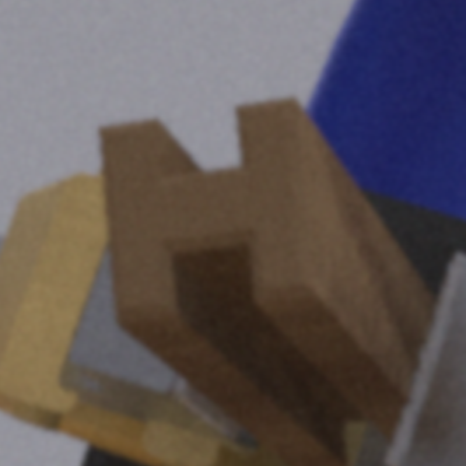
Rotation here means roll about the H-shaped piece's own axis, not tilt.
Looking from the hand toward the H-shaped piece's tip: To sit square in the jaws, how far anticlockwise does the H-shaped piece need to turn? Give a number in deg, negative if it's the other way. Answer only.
+25
